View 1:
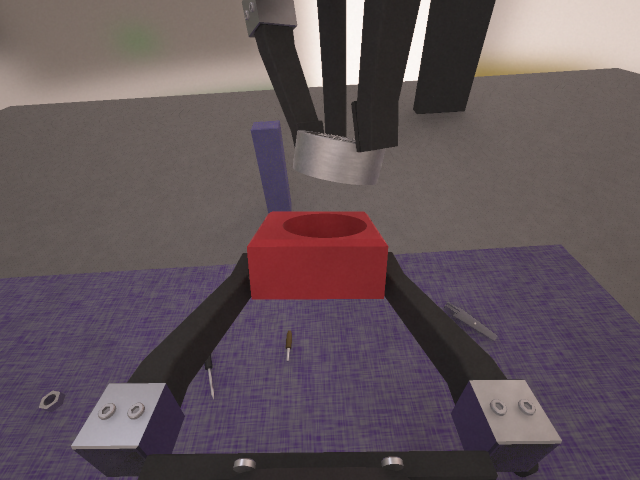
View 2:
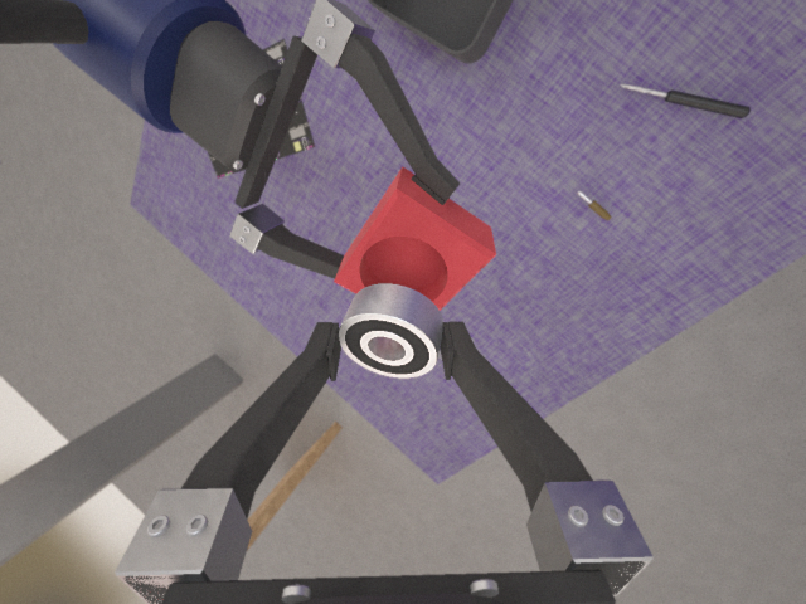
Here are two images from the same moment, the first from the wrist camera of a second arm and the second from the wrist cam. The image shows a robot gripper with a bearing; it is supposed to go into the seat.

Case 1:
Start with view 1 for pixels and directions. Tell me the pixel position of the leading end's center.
(335, 173)

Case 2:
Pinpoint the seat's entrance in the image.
(324, 224)

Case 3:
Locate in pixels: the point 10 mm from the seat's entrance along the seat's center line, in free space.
(324, 204)

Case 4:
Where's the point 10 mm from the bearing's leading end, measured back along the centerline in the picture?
(339, 152)

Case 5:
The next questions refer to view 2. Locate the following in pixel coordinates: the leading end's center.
(396, 318)

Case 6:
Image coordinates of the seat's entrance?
(403, 275)

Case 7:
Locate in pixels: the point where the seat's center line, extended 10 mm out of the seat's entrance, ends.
(401, 288)

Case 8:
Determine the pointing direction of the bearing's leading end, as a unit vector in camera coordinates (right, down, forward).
[0.23, -0.70, 0.68]

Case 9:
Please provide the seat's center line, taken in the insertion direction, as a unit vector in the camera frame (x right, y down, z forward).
[0.10, -0.64, 0.77]

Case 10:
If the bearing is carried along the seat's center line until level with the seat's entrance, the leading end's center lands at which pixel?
(402, 284)

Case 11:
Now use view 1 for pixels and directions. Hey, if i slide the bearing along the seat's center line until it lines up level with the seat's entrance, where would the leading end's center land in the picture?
(334, 222)

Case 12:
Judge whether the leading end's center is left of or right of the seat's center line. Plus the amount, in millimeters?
4.9 mm right

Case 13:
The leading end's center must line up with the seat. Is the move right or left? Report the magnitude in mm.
4.9 mm left

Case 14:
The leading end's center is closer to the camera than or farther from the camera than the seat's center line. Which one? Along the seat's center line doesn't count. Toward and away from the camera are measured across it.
Farther

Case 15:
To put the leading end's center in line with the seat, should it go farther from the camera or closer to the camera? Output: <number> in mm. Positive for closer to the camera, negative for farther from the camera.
2.9

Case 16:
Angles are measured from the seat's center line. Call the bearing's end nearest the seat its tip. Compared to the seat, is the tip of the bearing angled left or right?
Left.

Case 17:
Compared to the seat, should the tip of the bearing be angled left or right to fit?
Right.

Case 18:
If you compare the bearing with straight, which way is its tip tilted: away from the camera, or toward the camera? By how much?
Away from the camera, 2.9 degrees

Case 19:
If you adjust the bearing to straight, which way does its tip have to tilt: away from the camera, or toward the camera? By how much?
Toward the camera, 2.9 degrees
